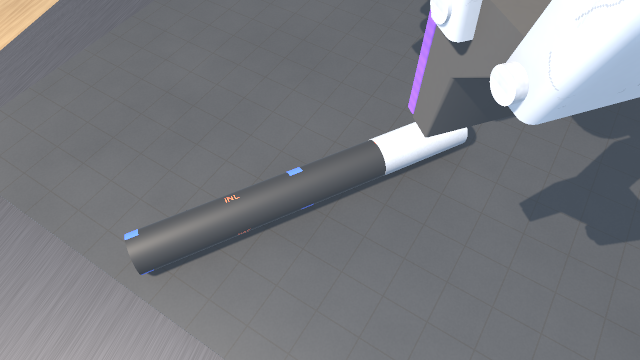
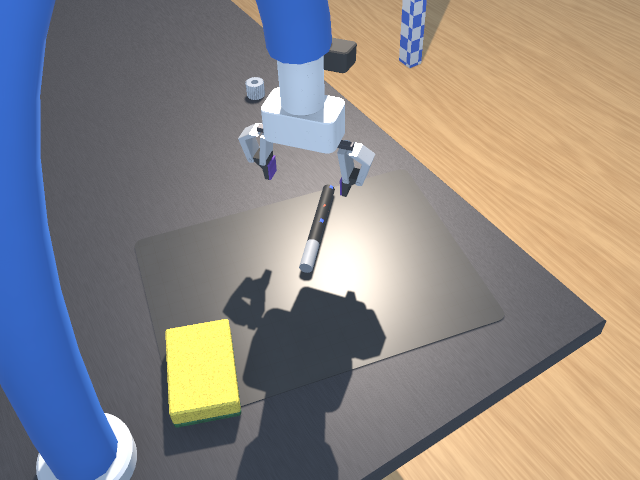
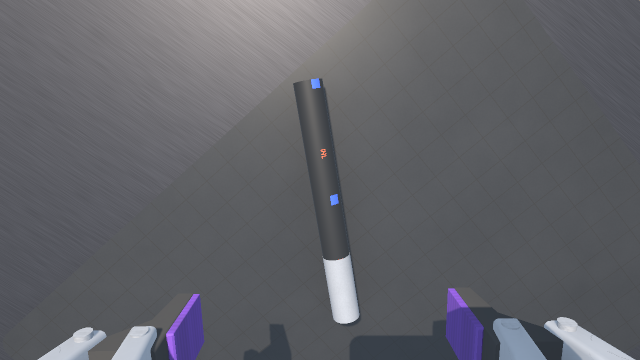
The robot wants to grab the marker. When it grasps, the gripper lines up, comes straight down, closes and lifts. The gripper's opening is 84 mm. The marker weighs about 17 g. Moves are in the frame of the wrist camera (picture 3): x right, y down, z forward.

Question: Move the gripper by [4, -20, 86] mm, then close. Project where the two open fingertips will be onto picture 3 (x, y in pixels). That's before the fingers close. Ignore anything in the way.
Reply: [257, 226] and [401, 223]

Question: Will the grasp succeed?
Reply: Yes.

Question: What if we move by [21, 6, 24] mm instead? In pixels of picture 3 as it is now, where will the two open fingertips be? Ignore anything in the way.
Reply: [272, 310] and [476, 305]

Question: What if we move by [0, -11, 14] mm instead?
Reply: [214, 274] and [433, 269]

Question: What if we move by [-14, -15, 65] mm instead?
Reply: [216, 241] and [375, 237]

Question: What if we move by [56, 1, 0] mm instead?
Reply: [363, 319] and [608, 314]
